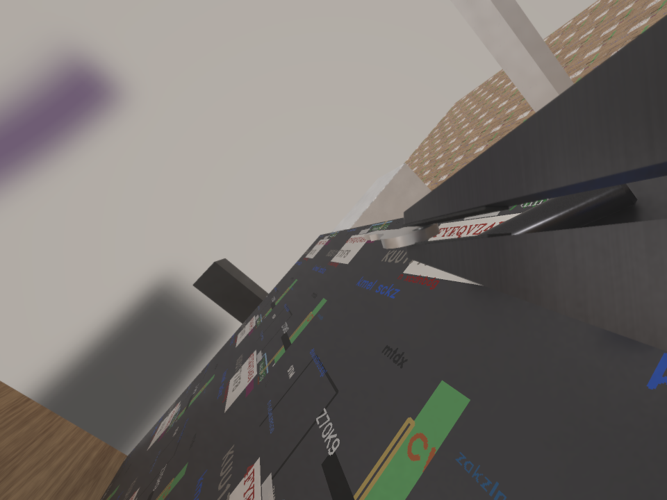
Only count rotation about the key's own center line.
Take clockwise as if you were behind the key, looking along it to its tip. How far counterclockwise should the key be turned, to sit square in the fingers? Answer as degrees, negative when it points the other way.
-16
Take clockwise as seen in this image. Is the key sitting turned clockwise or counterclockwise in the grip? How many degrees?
16° counterclockwise
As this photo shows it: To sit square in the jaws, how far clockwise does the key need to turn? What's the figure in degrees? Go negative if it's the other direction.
+16
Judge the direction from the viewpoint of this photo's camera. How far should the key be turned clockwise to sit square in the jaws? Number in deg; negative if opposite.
+16
